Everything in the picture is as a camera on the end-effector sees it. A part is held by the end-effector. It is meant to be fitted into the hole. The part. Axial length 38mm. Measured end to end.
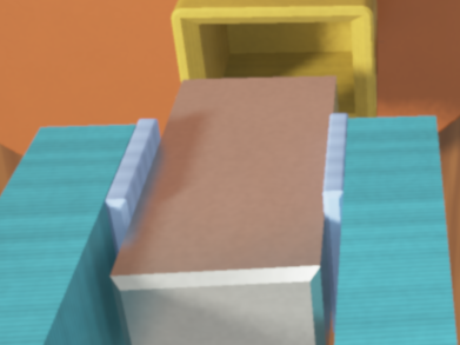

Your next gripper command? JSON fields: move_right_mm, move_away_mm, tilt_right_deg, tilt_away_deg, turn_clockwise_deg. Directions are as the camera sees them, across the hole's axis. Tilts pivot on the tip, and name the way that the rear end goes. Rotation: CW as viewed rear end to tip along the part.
{"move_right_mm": 0.6, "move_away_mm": 0.1, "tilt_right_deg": 0, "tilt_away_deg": 0, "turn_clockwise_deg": 0}
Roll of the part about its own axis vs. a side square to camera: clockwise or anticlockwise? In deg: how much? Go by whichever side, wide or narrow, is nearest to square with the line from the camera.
anticlockwise, 14°
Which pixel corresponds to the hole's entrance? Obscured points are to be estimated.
[278, 76]
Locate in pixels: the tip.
[265, 118]
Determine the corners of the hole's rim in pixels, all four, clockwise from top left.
[196, 29], [350, 27], [355, 120], [209, 124]
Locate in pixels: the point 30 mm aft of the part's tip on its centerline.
[234, 274]
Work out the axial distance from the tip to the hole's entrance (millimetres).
11 mm
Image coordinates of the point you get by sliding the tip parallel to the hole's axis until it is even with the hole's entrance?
[274, 75]
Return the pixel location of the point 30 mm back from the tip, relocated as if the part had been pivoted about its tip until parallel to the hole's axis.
[234, 274]
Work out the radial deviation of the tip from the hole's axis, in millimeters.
1 mm
